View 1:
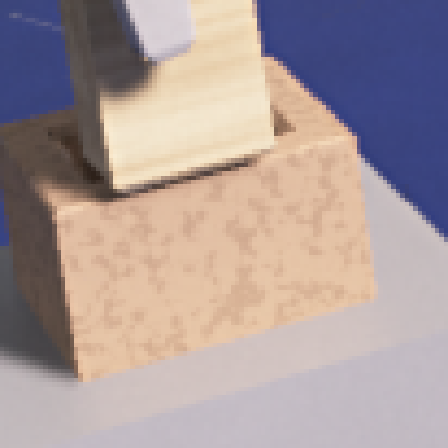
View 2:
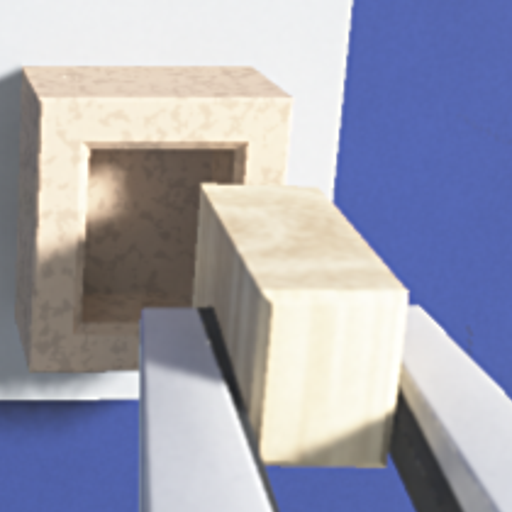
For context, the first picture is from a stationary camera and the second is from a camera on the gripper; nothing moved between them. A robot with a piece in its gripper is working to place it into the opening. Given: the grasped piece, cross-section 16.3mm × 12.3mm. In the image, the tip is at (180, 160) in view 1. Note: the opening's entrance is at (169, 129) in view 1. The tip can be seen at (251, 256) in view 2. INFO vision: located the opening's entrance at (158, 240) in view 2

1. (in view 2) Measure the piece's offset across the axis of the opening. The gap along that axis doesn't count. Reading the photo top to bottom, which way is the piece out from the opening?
Toward the bottom
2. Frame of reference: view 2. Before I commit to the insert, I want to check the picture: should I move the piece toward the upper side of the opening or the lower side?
Move it toward the upper side in the picture.
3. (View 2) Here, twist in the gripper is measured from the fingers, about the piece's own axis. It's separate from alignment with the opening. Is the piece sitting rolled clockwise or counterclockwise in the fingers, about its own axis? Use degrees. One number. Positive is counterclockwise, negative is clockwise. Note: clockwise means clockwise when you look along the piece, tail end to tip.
-2
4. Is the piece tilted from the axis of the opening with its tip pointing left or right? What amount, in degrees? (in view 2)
right, 4°
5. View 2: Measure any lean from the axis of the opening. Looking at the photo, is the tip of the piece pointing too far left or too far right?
It's pointing too far right.
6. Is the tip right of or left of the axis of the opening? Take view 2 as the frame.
right
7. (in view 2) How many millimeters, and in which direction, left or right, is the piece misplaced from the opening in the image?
10 mm, right
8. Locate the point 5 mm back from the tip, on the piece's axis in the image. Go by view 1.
(172, 111)
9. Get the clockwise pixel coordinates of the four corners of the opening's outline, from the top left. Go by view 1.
(56, 129), (238, 82), (284, 129), (95, 179)
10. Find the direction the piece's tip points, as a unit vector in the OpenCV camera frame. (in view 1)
[0.14, 0.98, 0.16]
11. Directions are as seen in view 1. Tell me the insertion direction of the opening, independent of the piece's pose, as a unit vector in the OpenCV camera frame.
[0.11, 0.97, 0.22]
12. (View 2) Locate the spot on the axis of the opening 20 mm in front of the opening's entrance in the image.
(198, 304)
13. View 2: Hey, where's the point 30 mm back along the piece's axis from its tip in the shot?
(315, 363)
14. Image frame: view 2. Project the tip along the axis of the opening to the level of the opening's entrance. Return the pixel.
(250, 254)
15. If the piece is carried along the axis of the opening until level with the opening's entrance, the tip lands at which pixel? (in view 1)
(181, 165)
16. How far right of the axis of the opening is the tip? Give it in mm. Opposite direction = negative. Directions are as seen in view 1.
1
